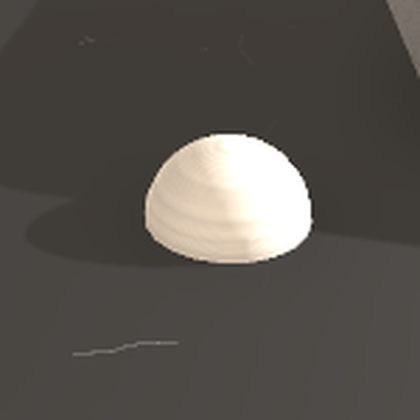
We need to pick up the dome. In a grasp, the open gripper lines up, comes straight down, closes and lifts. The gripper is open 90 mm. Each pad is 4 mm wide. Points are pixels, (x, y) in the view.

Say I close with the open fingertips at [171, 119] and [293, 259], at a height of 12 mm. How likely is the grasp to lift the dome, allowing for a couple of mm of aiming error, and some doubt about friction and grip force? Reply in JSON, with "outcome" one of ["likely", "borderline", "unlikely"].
{"outcome": "borderline"}
